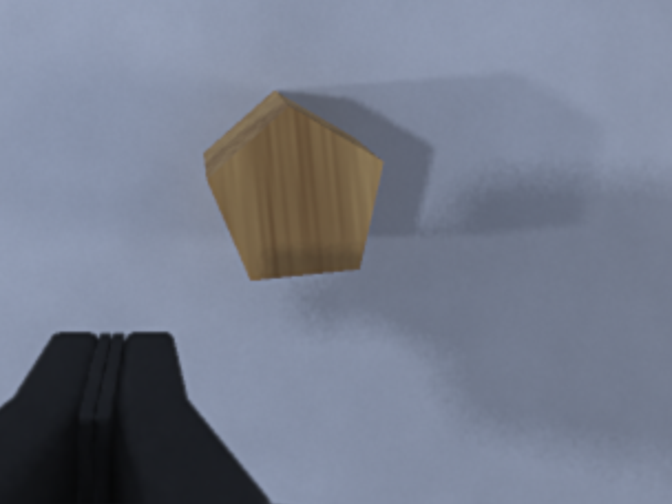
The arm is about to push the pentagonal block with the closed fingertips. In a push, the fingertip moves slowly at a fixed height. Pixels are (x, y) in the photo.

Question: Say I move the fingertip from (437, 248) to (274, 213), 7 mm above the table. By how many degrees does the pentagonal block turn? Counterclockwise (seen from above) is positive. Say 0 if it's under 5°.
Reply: -28

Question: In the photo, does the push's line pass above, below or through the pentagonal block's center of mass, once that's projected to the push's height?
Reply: Below it

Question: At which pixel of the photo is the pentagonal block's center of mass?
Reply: (289, 183)

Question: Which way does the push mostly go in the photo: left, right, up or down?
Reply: left
